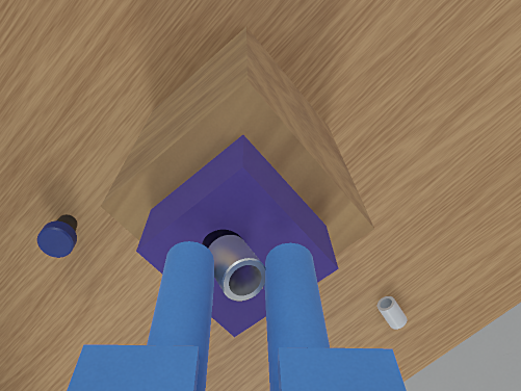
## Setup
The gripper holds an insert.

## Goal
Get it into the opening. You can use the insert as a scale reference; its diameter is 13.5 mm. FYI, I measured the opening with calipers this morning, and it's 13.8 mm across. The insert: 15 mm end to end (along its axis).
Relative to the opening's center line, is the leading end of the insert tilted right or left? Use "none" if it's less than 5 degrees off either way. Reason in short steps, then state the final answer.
Leading end at [226, 255]
10 mm back along its center line: [238, 271]
If it were straight, that would be at [225, 274]
The difference has a component of 12.5 px right
At about 3.52 px/mm, that's 12.5 / 3.52 = 3.6 mm
Its back end leans asin(3.6 / 10) = 21° that way, so its leading end points left
Final answer: left
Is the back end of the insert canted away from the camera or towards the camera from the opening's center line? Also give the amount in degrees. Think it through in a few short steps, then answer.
Leading end at [226, 255]
10 mm back along its center line: [238, 271]
If it were straight, that would be at [225, 274]
The difference has a component of 2.9 px towards the camera
At about 2.88 px/mm, that's 2.9 / 2.88 = 1.0 mm
Its back end leans asin(1.0 / 10) = 6° that way, so its leading end points away from the camera
Final answer: 6 degrees towards
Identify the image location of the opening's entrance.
[223, 248]
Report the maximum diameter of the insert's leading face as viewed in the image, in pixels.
45
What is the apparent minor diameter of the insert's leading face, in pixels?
37
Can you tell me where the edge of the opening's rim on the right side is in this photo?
[245, 249]
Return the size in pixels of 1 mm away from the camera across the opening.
2.7
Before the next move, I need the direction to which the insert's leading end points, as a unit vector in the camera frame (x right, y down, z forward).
[-0.36, -0.36, 0.86]
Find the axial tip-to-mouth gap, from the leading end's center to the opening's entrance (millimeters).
4.9
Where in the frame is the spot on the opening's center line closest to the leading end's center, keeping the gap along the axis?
[222, 257]
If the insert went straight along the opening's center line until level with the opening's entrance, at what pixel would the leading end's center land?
[227, 246]
